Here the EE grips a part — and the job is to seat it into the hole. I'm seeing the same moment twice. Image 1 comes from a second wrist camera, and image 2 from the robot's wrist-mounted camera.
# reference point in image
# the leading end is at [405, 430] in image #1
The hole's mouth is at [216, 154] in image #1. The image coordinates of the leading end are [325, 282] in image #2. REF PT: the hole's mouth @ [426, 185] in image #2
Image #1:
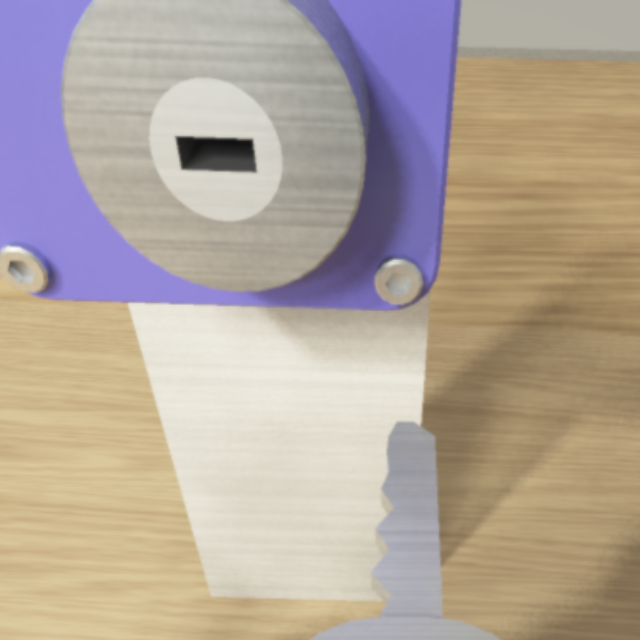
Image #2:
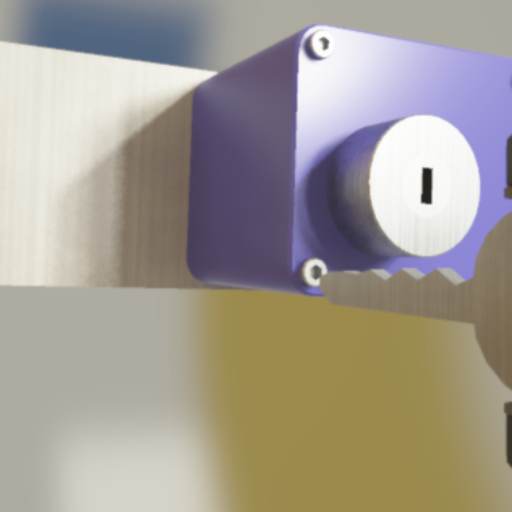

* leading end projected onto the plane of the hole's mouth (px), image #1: [405, 400]
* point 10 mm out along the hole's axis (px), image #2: [470, 181]
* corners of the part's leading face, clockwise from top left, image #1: [396, 421], [414, 421], [413, 438], [397, 438]
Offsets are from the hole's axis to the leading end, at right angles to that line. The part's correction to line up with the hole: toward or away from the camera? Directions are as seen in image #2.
Away
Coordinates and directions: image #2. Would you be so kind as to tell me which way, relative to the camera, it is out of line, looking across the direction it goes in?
Toward the camera
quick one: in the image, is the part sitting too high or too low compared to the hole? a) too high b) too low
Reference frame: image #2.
b
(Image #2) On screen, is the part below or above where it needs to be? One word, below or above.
below
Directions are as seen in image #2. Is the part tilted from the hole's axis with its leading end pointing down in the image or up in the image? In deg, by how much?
0.0°
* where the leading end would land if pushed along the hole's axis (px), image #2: [303, 280]
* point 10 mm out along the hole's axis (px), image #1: [197, 195]
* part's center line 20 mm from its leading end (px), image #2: [414, 290]
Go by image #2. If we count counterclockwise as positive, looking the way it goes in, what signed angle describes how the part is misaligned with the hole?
2.4°
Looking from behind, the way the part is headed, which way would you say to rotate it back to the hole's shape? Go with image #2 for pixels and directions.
Clockwise.
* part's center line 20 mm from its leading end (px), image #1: [405, 544]
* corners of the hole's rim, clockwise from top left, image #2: [421, 166], [433, 167], [432, 205], [420, 204]
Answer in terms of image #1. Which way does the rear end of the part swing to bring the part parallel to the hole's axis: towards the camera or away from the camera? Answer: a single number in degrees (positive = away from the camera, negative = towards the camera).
0.0
